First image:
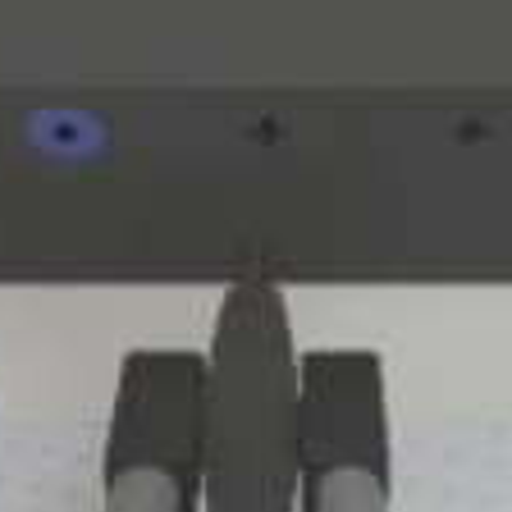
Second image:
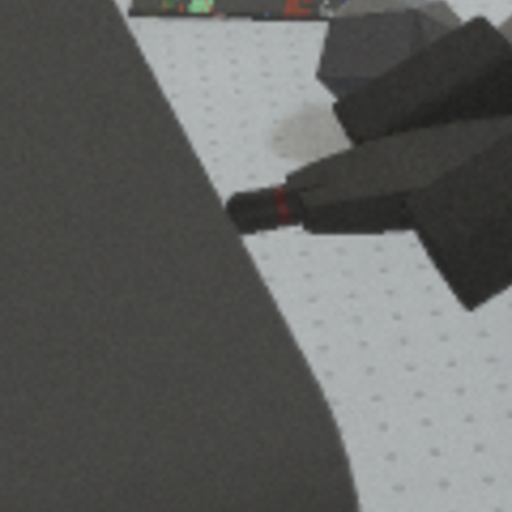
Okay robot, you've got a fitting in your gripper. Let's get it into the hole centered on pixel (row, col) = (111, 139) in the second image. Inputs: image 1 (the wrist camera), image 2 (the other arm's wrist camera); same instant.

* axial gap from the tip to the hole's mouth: 9 mm
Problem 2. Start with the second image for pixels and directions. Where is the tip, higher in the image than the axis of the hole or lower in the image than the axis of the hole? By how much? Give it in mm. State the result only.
13 mm lower
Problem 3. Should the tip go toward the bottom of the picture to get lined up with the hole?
no
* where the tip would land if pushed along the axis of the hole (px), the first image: (256, 195)
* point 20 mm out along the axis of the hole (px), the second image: (318, 81)
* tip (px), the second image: (231, 216)
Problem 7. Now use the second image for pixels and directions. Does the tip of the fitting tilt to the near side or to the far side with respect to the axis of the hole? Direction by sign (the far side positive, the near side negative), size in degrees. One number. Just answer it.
0
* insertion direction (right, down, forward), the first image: [0.00, -0.83, 0.55]
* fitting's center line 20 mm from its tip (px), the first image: (252, 377)
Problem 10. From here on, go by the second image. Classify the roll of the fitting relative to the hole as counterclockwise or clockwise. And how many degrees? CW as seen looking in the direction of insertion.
Unclear from this view: probably between 10° clockwise and 22° counterclockwise. I'd look again from closer, or from another side.
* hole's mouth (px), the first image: (268, 132)
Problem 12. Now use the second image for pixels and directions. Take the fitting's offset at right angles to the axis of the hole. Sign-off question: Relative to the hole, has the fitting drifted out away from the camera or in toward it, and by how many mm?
Out away from the camera, 6 mm
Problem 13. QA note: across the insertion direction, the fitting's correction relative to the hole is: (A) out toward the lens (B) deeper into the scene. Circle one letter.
A
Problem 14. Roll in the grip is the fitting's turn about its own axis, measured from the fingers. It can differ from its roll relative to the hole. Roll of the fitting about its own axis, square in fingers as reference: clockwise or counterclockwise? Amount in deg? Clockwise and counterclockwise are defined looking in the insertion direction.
Can't tell exactly from this view: probably between 23° clockwise and 10° counterclockwise. I'd look again from closer, or from another side.
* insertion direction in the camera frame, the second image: [-0.94, 0.17, -0.29]
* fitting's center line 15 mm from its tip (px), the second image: (358, 191)
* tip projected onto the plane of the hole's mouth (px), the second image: (151, 231)
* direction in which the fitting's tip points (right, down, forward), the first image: [0.00, -0.83, 0.55]
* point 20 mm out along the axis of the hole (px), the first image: (266, 258)
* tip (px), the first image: (255, 248)
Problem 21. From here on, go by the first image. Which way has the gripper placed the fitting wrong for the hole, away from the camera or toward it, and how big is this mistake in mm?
Away from the camera, 14 mm.
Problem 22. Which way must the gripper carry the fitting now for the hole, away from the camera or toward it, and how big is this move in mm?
Toward the camera, 14 mm.
